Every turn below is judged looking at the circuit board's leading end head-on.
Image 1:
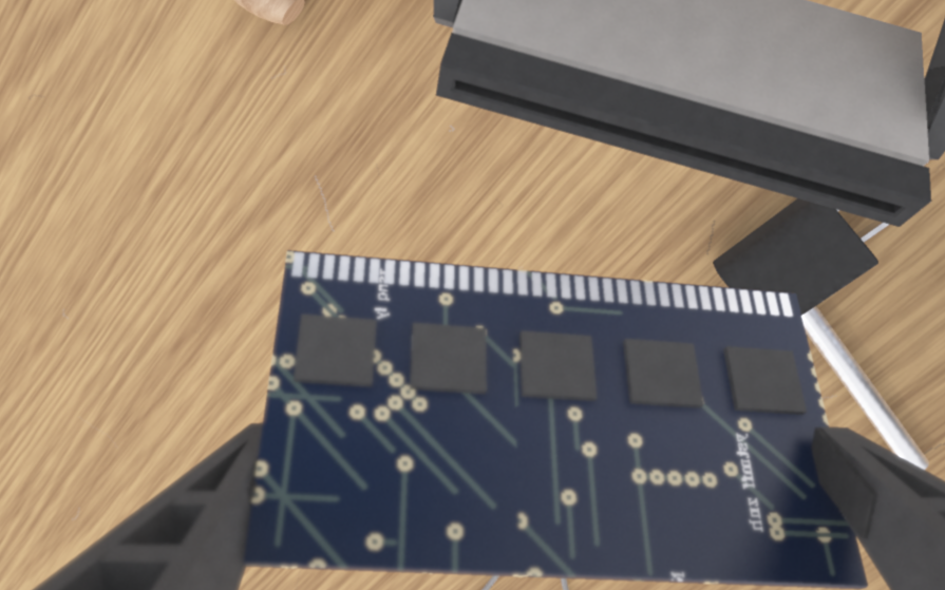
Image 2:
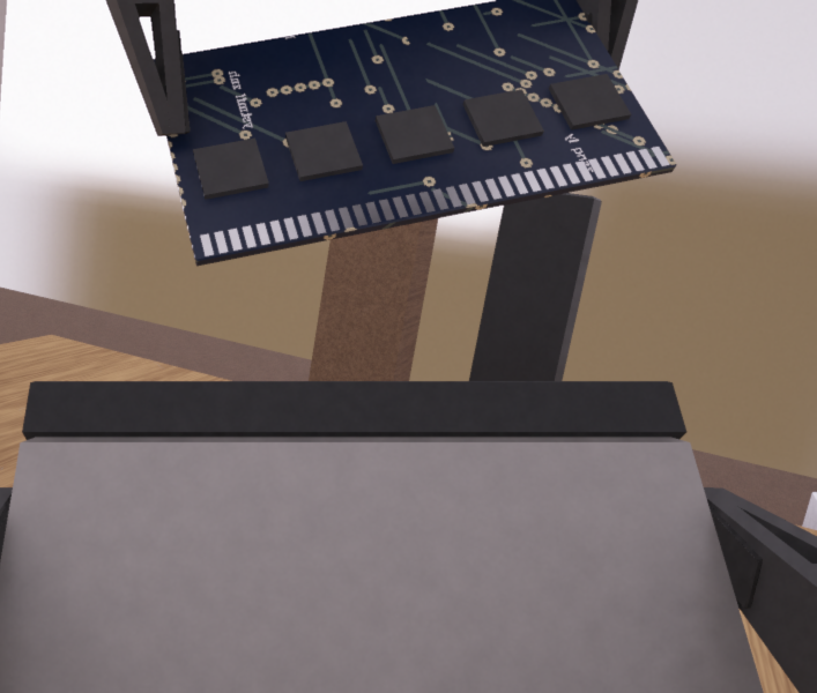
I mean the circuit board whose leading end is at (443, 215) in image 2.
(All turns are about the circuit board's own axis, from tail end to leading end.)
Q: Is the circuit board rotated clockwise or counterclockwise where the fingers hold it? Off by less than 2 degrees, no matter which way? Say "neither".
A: Counterclockwise
